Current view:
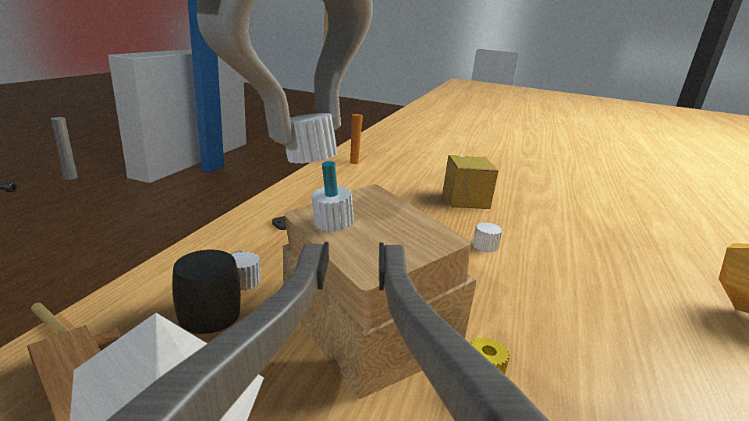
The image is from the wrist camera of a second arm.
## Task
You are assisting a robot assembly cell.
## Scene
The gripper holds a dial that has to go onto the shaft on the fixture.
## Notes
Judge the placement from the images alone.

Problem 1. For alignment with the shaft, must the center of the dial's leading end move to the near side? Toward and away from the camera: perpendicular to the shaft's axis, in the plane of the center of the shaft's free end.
no
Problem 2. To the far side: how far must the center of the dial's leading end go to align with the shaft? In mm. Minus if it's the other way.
32.8
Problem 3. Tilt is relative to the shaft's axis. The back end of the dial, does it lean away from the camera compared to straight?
Yes
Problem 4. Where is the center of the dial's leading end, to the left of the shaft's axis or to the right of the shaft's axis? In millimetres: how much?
left, 7.5 mm
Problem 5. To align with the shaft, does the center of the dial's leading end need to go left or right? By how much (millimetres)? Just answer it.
right, 7.5 mm
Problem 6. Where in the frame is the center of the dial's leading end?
[312, 156]
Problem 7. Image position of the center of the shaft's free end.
[328, 163]
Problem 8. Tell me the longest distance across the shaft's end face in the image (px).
13 px
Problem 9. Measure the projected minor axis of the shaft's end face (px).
5 px
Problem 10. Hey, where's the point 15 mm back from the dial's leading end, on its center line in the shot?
[307, 124]
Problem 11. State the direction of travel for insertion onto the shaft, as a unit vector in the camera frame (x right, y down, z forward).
[0.04, 0.87, 0.49]
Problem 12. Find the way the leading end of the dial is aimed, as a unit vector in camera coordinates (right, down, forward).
[0.12, 0.93, 0.35]
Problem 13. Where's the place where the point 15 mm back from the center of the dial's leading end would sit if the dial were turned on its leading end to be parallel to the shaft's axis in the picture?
[309, 125]
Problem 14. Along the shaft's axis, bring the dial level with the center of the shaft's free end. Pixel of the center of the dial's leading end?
[316, 190]
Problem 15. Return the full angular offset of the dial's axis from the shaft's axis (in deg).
10 deg
